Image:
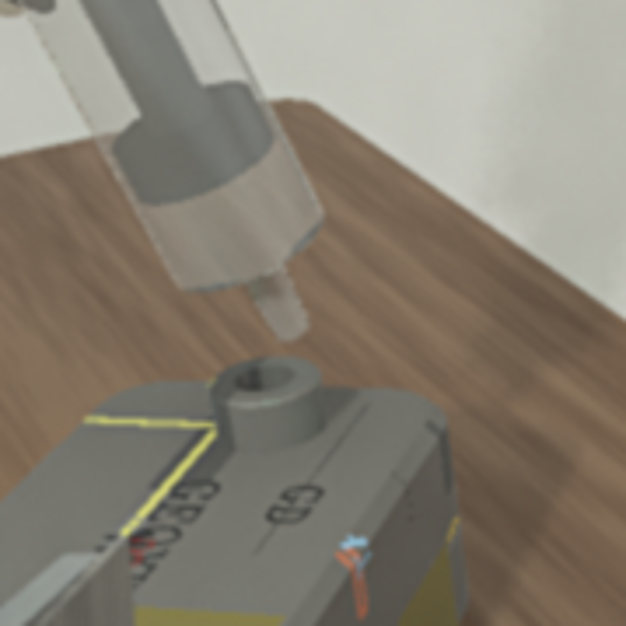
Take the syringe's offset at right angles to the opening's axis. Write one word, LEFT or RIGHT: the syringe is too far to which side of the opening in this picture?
RIGHT
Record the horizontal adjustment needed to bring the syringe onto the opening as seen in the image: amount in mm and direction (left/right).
4.3 mm left
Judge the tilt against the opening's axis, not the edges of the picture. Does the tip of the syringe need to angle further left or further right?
Further left
